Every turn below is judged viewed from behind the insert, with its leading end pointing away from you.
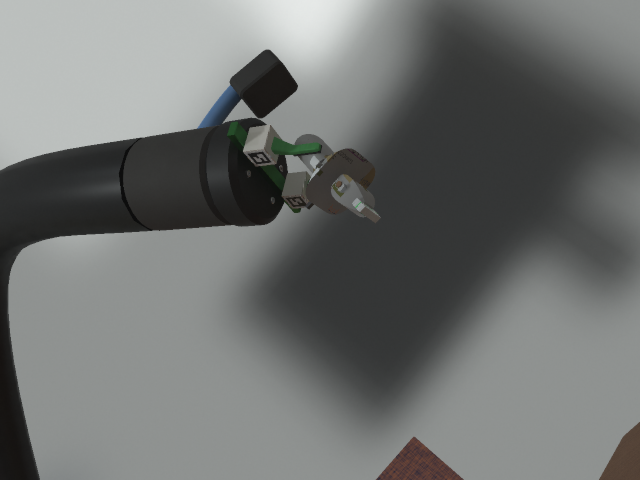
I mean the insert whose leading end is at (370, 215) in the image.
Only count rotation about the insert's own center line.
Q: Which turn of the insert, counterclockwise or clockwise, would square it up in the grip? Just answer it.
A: Counterclockwise
